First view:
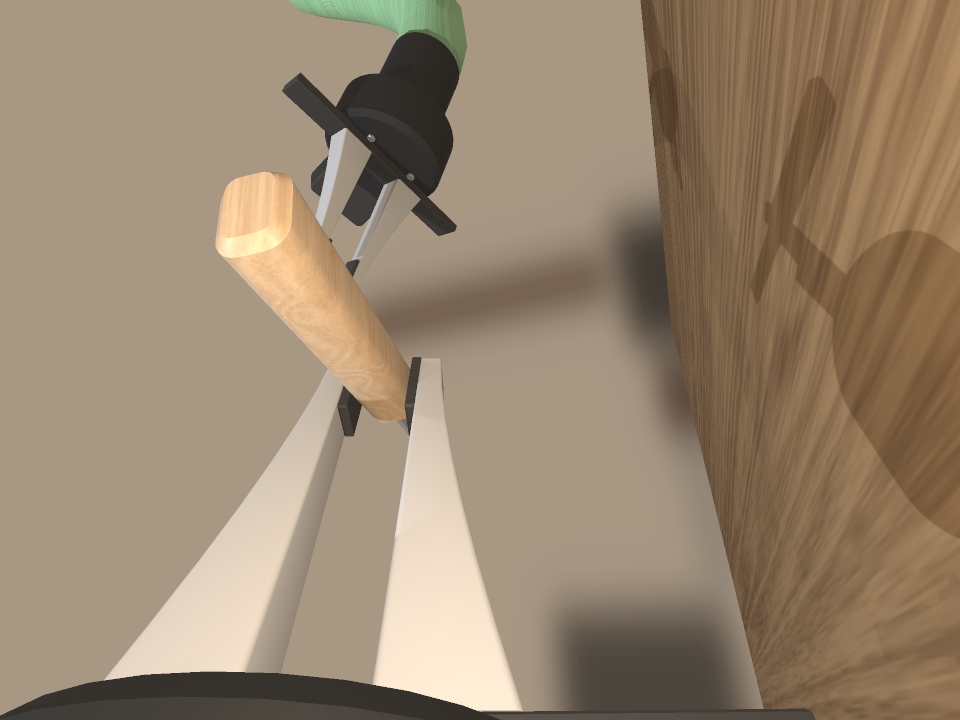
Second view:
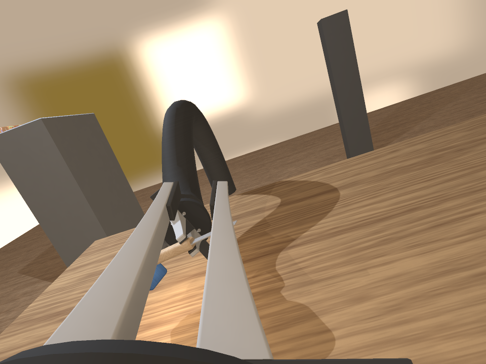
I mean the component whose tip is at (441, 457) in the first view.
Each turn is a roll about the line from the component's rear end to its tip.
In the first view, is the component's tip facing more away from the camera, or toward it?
away
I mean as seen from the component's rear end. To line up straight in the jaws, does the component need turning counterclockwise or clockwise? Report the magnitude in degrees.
8° clockwise
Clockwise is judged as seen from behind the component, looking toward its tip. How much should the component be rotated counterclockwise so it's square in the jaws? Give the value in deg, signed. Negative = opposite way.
-8
